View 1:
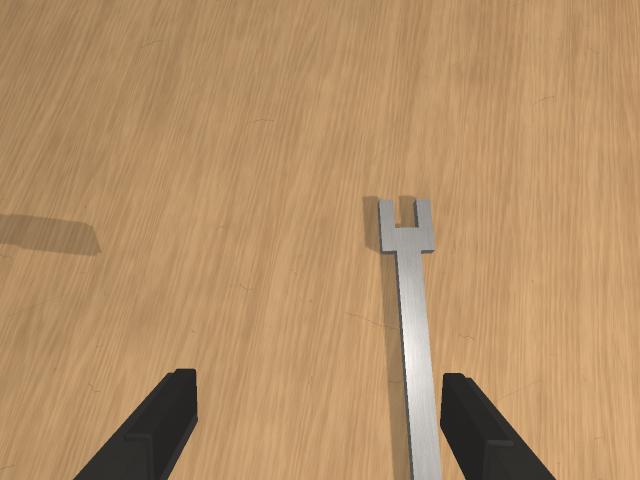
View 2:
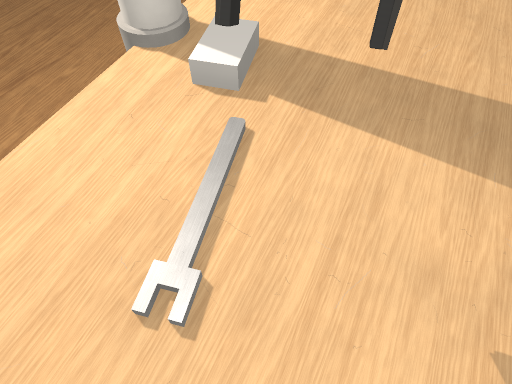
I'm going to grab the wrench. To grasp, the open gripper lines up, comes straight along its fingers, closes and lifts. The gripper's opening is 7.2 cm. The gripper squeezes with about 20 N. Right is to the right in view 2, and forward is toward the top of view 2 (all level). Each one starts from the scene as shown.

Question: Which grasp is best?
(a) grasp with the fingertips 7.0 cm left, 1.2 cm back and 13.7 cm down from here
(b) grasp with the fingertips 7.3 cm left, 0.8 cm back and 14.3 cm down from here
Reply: (b)

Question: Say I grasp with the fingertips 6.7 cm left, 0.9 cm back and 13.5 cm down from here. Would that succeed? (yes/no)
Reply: no

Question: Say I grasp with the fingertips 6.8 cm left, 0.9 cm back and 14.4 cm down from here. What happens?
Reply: It's held firmly, and lifts cleanly.
